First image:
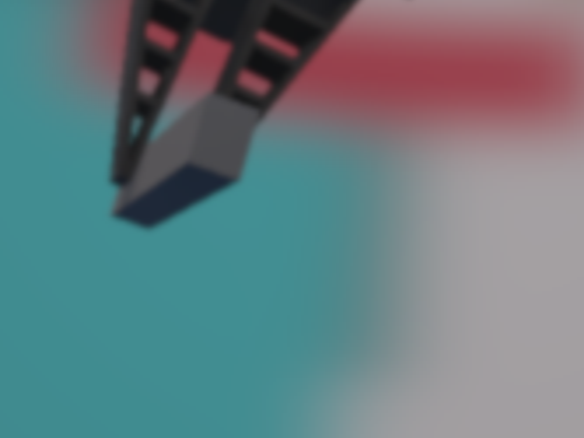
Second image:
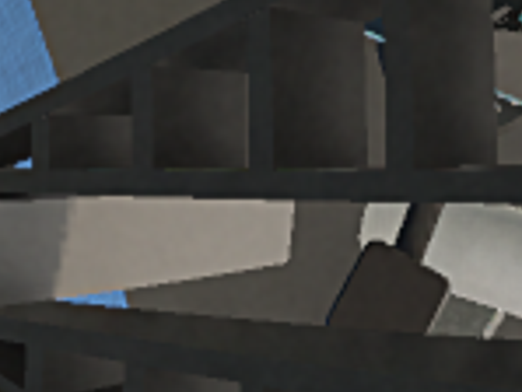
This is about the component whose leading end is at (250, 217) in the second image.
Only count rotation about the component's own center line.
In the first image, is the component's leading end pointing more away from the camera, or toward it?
Toward
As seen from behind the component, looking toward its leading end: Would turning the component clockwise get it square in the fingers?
No
